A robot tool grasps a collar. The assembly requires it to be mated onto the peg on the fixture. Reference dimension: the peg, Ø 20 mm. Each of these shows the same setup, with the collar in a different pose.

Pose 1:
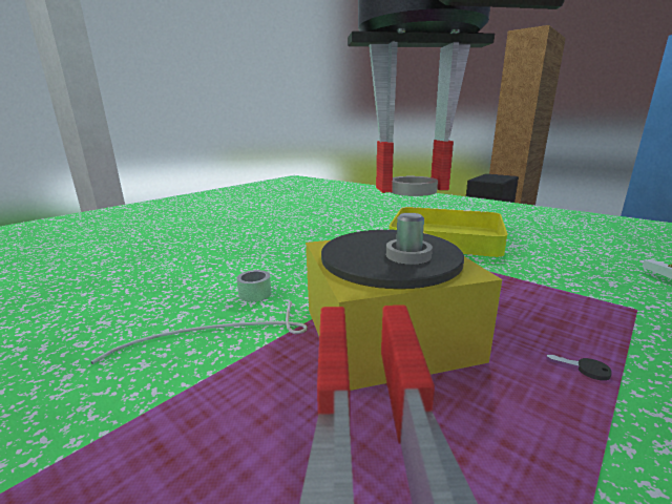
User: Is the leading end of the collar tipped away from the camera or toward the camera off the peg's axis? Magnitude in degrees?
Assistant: 0°
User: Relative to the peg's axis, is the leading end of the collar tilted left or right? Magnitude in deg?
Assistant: 0°
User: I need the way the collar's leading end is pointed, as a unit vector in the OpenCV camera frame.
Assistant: [0.01, 0.94, 0.35]

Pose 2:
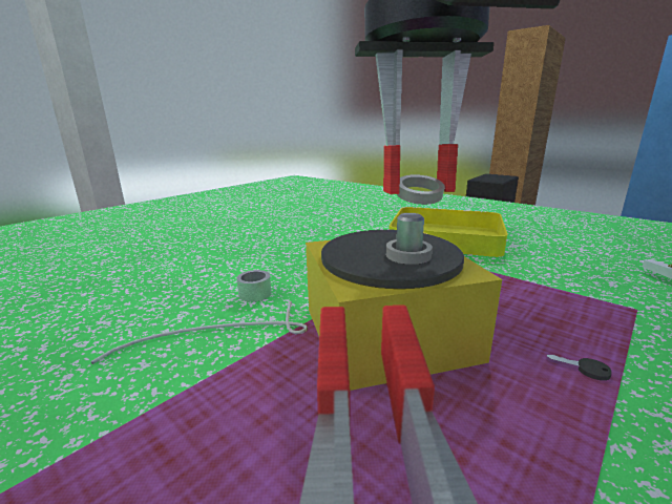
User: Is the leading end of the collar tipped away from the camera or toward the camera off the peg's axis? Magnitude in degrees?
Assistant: Away, 12°
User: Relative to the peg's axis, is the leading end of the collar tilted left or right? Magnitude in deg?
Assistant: Left, 5°
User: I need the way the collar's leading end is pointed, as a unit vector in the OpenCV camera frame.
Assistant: [-0.03, 0.83, 0.55]

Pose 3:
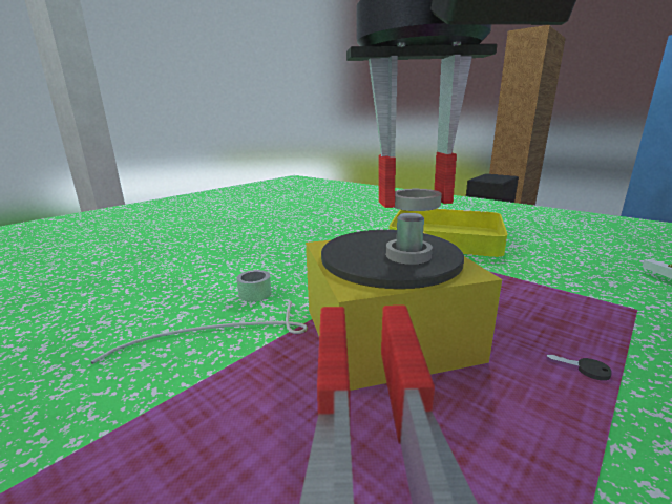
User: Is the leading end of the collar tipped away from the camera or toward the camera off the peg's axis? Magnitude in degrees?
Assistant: Away, 1°
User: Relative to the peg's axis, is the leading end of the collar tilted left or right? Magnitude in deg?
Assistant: Right, 1°
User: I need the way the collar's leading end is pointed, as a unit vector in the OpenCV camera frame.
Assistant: [0.04, 0.94, 0.35]

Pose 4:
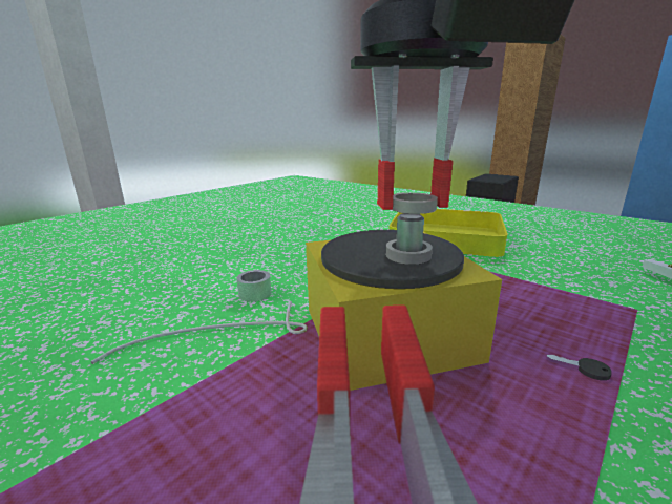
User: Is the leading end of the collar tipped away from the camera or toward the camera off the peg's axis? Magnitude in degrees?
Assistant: 0°
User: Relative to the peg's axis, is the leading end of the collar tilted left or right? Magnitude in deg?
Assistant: 0°
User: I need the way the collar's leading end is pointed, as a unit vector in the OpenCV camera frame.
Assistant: [0.01, 0.94, 0.35]

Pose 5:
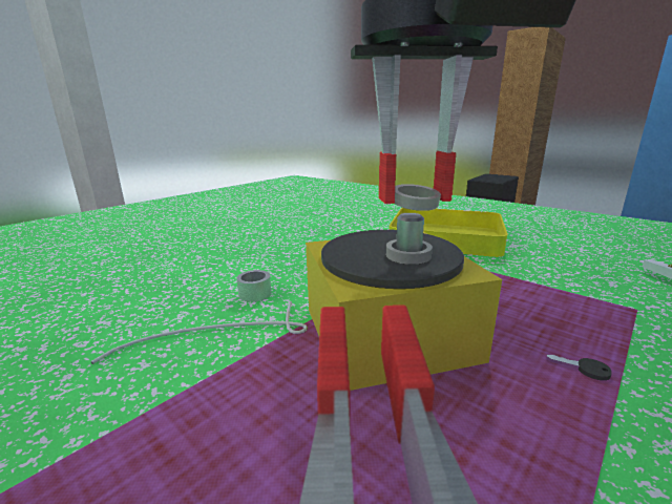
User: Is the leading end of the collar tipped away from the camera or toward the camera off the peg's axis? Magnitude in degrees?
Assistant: Away, 5°
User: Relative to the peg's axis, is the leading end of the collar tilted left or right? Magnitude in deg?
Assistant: Left, 6°
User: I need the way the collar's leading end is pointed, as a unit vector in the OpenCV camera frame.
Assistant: [-0.07, 0.89, 0.45]

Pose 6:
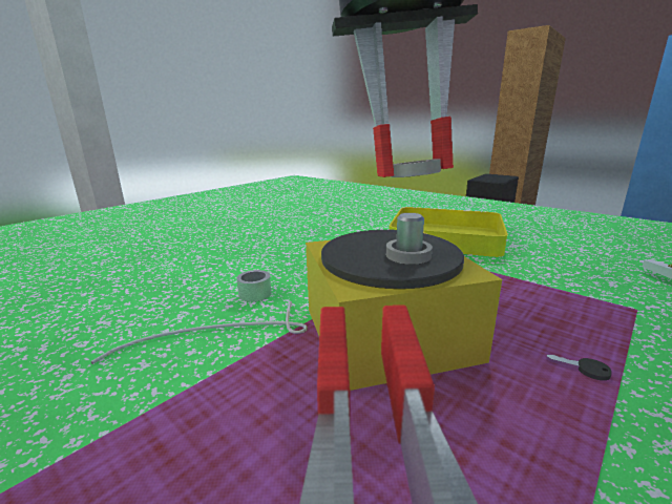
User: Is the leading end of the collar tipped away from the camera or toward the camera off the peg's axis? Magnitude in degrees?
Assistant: Toward, 5°
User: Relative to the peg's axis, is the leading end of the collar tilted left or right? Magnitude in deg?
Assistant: Right, 7°
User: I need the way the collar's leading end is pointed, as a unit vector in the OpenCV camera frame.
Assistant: [0.12, 0.96, 0.25]

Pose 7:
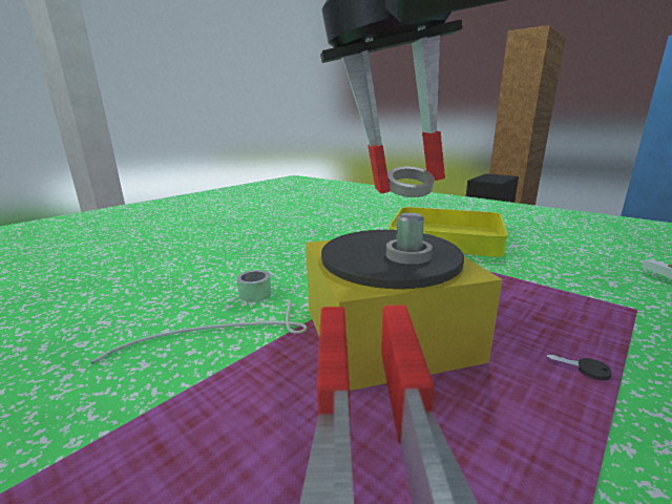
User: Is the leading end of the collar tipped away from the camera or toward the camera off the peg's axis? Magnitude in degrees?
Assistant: Away, 16°
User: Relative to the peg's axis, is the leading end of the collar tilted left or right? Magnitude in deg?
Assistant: Left, 5°
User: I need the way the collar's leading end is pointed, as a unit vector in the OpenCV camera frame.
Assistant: [-0.02, 0.80, 0.60]

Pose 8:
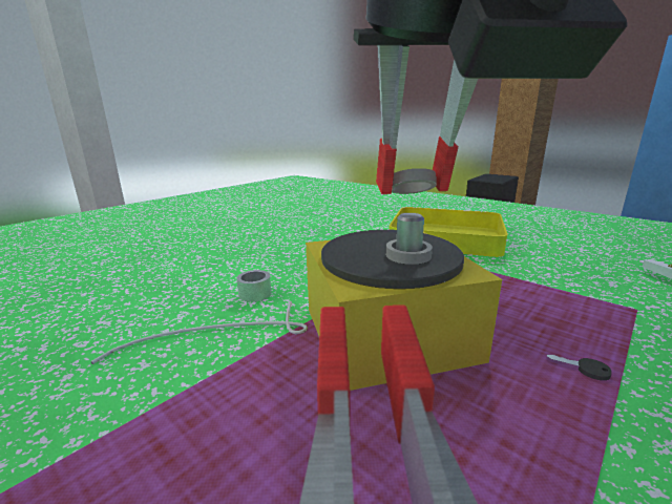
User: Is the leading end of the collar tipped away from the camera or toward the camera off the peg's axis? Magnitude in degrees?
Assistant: Toward, 26°
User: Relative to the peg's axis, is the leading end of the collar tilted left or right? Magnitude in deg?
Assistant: Right, 7°
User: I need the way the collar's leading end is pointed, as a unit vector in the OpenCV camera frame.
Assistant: [0.05, 0.99, -0.12]
